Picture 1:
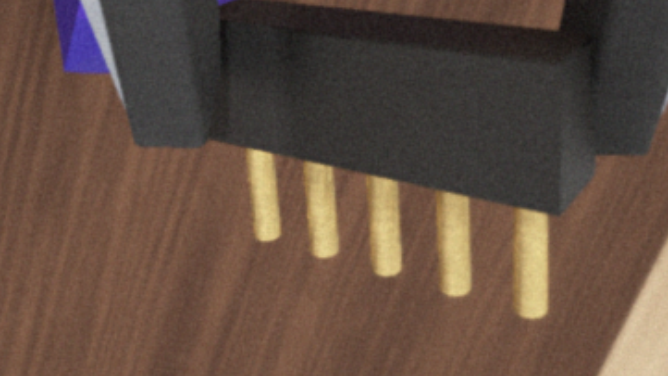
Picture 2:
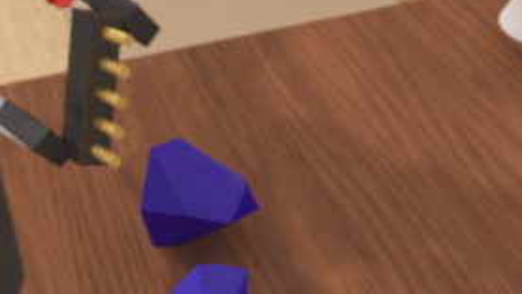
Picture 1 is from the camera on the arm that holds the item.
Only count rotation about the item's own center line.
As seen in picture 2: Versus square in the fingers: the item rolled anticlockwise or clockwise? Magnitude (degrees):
31° anticlockwise
